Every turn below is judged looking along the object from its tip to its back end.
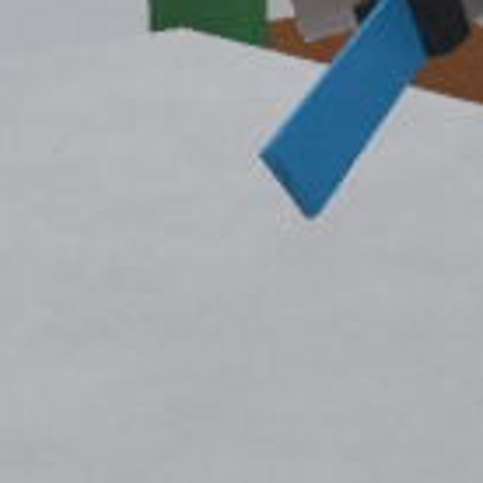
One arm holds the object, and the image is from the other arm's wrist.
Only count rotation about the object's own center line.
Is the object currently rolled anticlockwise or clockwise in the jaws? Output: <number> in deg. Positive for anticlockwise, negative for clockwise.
16
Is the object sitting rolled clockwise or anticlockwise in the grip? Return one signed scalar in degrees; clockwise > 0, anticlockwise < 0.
-16
